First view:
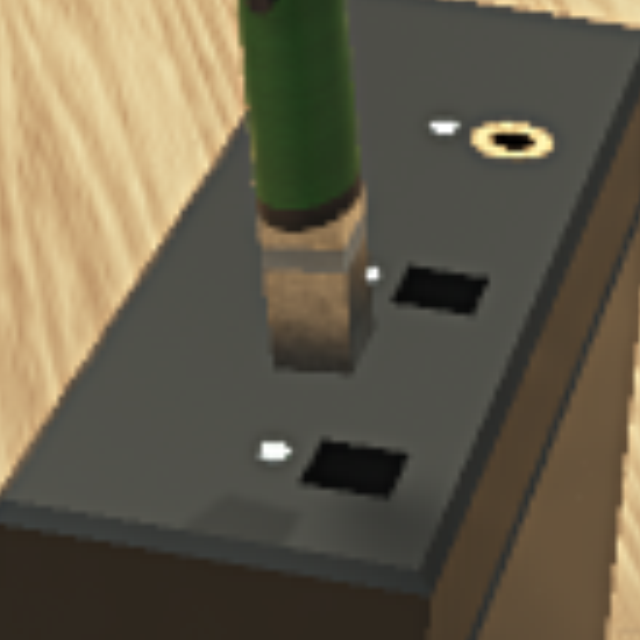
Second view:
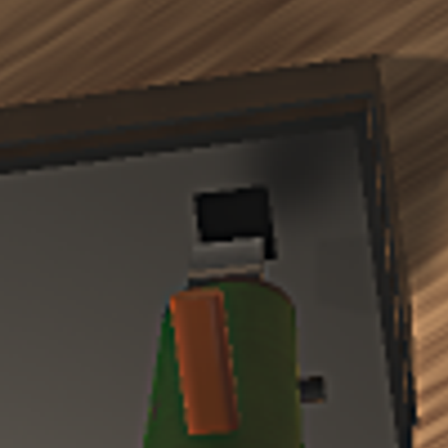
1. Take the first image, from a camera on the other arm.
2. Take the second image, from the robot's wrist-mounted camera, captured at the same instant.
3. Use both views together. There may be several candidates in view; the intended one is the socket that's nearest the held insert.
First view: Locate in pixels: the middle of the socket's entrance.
(354, 468)

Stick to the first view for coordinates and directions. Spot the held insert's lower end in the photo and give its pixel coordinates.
(324, 352)

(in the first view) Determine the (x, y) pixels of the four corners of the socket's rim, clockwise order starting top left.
(321, 438), (410, 453), (389, 499), (298, 484)

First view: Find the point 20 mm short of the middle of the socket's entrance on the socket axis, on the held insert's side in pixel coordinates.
(370, 232)

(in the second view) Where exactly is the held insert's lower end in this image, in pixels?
(231, 273)

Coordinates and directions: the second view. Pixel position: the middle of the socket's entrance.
(235, 226)

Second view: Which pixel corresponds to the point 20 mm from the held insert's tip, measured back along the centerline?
(227, 346)

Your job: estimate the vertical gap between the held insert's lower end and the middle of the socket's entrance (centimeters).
1.0 cm

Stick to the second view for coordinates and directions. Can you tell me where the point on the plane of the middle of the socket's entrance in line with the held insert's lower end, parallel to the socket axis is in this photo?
(239, 256)

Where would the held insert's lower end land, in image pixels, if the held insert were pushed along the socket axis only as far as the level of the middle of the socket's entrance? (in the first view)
(317, 462)

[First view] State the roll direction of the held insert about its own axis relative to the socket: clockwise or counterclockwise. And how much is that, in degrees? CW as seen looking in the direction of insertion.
Clockwise, 1°

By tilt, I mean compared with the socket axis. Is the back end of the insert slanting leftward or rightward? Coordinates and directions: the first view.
It slants leftward.

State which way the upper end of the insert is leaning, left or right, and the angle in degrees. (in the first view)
Left, 8 degrees

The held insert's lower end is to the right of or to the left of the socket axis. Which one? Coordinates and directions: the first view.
Left

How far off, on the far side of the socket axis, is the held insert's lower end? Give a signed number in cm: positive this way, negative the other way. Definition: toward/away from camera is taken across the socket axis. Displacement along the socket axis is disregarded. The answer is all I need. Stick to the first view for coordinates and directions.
0.1

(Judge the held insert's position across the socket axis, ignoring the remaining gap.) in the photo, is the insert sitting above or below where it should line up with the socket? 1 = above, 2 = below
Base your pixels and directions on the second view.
2
